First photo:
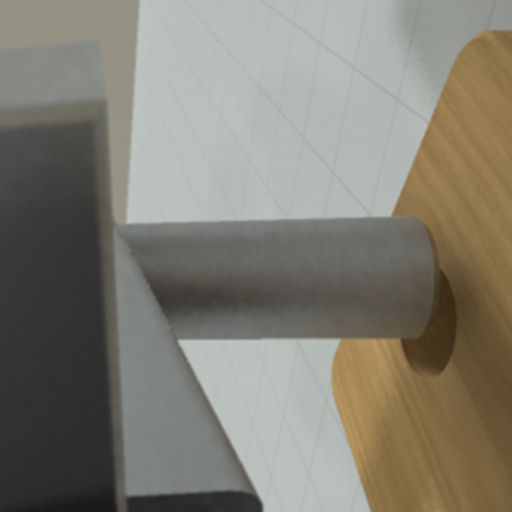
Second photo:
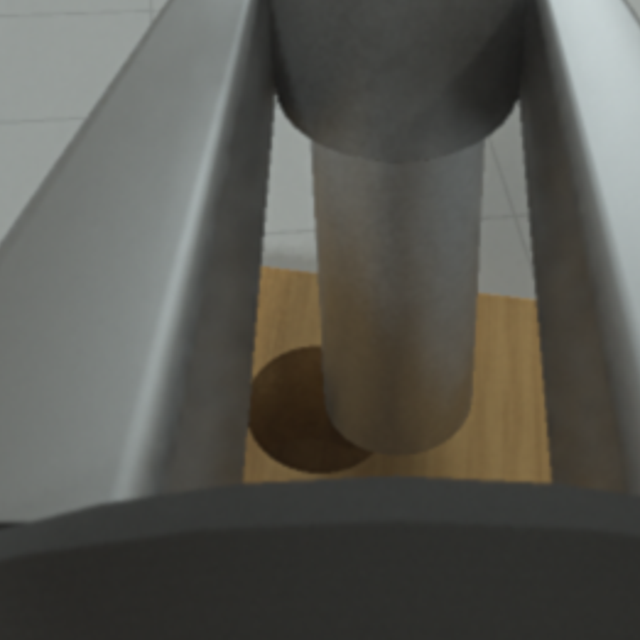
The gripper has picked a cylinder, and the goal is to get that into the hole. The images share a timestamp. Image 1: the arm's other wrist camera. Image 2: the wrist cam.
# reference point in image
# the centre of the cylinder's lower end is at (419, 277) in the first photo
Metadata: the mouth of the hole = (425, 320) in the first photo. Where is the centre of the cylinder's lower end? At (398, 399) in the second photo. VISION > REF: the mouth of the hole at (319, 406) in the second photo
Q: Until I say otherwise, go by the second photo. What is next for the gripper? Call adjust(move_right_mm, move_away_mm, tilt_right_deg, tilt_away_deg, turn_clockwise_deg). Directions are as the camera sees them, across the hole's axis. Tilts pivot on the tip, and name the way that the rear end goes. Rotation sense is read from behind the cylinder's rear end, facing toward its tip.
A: adjust(-9.1, 0.2, 6, -5, 0)
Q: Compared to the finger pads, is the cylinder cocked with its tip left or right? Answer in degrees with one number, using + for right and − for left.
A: 0
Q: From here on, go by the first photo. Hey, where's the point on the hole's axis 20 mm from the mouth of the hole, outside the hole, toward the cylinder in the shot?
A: (289, 319)
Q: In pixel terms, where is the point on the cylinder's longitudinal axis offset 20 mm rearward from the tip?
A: (271, 279)
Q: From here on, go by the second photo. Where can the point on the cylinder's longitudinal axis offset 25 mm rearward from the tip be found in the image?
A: (398, 243)
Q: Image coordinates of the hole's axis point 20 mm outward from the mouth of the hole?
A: (329, 301)
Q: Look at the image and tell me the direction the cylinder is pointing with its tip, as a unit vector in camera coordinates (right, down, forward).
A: [0.00, 0.82, 0.57]
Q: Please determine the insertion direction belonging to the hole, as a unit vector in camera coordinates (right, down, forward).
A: [-0.10, 0.76, 0.64]
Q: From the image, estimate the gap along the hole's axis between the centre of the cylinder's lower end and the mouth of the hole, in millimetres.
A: 4.1 mm
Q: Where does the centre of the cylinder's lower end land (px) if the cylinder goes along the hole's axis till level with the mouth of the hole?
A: (395, 418)
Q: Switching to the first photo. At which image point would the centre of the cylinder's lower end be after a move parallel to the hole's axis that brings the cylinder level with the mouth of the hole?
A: (449, 277)
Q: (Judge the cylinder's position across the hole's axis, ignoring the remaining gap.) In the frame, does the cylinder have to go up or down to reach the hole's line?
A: It has to go down in the frame.
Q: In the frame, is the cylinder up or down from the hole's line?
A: It's up from the line in the frame.
